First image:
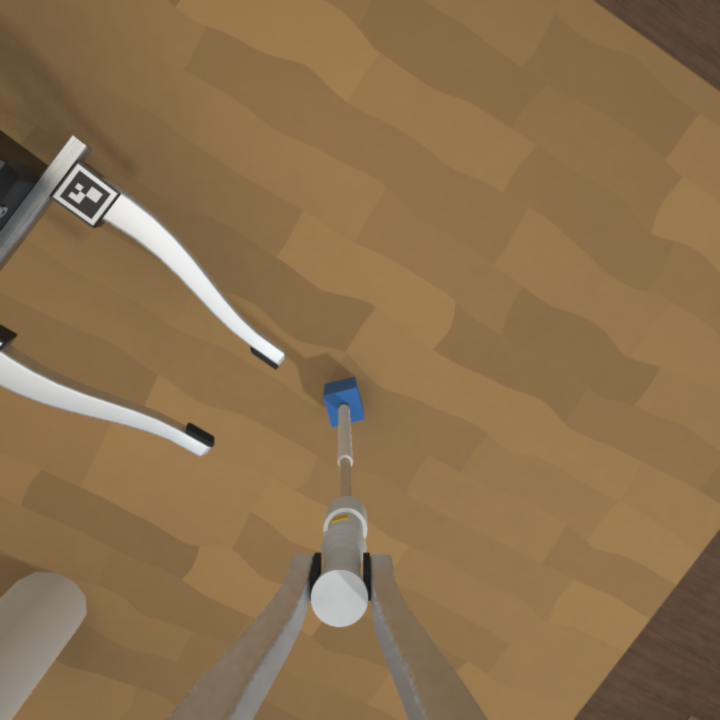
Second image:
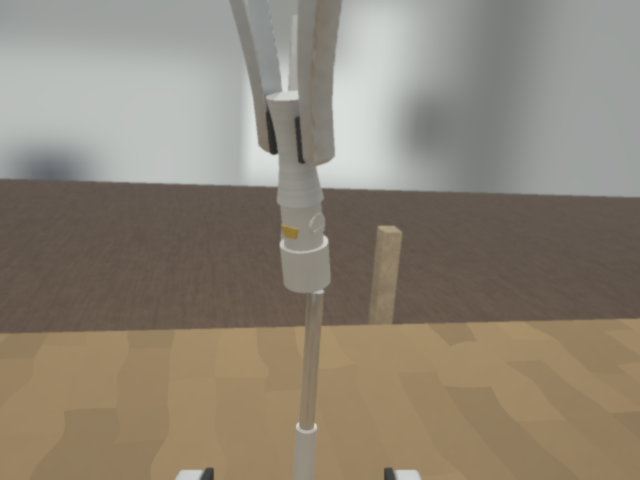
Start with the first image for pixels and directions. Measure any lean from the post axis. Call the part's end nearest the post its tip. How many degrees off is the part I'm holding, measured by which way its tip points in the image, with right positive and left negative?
2°
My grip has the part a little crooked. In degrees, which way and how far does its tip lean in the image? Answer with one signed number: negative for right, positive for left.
-2°
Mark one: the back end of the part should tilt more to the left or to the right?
right
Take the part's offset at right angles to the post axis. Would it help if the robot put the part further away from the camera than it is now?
Yes
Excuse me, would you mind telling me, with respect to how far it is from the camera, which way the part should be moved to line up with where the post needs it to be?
Farther from the camera
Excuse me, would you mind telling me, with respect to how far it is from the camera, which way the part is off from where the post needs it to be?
Too near the camera
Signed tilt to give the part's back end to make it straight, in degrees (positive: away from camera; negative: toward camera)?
+12°
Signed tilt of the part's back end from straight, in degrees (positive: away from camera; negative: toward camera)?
-12°
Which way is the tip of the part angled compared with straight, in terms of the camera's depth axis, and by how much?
Away from the camera, 12°
